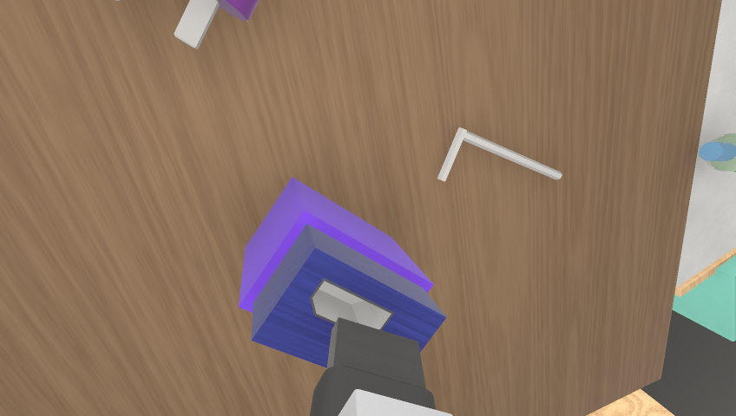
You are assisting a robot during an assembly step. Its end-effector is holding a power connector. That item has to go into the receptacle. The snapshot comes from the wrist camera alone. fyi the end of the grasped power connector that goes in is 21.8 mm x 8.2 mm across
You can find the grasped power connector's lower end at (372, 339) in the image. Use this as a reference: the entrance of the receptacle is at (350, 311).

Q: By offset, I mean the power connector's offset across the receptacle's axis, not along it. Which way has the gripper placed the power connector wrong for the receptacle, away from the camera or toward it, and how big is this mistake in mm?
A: Away from the camera, 6.0 mm.

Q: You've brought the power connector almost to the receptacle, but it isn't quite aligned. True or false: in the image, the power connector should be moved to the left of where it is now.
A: True

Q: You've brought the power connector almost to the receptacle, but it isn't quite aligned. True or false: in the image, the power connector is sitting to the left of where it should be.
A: False

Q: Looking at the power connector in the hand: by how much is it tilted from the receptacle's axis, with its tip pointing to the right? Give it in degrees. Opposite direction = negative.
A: 18

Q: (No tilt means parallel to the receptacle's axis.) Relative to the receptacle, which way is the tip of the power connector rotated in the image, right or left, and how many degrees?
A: Right, 18 degrees

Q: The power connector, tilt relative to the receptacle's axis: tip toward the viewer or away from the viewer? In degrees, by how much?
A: Toward, 4 deg

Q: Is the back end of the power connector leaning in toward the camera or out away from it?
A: away

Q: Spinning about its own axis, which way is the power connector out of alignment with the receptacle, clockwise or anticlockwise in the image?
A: It's out anticlockwise.
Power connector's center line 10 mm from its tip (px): (373, 374)
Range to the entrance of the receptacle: 9.4 cm
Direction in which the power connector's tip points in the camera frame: [0.00, -0.47, 0.88]
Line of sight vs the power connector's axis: 49 deg
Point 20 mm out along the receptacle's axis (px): (372, 366)
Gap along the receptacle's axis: 6.5 mm
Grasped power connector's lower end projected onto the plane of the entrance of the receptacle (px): (365, 323)
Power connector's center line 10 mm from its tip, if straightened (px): (385, 368)
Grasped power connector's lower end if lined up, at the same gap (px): (356, 326)
